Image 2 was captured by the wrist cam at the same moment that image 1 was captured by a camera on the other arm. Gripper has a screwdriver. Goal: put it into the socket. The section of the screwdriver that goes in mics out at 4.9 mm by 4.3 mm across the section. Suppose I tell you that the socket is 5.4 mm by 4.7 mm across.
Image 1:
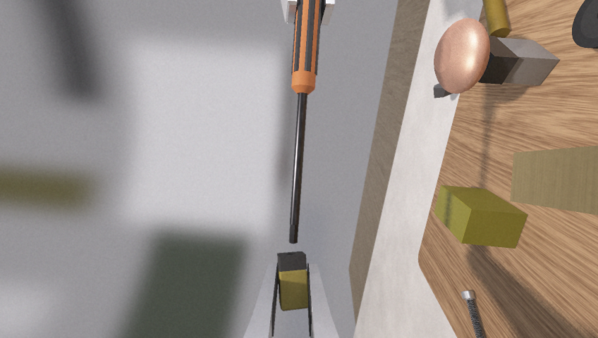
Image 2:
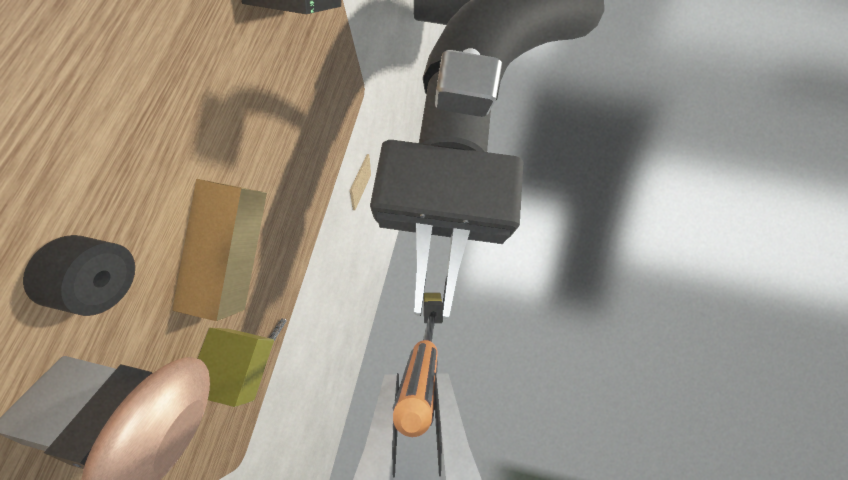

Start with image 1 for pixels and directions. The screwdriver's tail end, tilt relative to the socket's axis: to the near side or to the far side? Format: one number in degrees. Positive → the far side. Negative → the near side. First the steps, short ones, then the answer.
If it were straight, the screwdriver would be seen about 84° from end-on
It's seen about 72° from end-on
Its tail end leans 84 - 72 = 12° to the near side, so its tip points to the far side
So: -12

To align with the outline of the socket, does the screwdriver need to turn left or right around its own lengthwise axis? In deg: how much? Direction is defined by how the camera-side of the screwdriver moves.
Unclear from this view: somewhere between 20 degrees left and 17 degrees right. A closer look or another angle would help.

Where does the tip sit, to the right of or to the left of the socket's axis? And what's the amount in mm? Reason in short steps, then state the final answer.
Tip at (293, 242), socket at (291, 253)
Gap along the axis ≈ 5.8 mm
Pushed straight in, it lands at (293, 253)
Its miss has a component of 2.5 px right
Scale that way ≈ 1.9 px/mm
Offset = 2.5 / 1.9 = 1.3 mm
So: Right, 1.3 mm
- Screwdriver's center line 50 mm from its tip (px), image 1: (299, 148)
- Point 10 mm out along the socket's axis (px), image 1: (290, 234)
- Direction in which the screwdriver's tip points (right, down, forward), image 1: [-0.07, 1.00, 0.02]
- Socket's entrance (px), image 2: (433, 314)
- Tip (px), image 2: (432, 316)
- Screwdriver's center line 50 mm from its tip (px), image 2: (428, 335)
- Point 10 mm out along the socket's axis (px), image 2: (434, 320)
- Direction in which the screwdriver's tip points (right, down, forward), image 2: [0.05, 0.01, 1.00]
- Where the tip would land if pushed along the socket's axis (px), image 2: (431, 313)

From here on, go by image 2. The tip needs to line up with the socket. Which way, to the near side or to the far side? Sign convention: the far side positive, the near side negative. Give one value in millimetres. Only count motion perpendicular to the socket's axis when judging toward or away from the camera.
0.9

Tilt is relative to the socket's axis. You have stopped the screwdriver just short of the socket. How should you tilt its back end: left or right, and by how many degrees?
Right, 4°
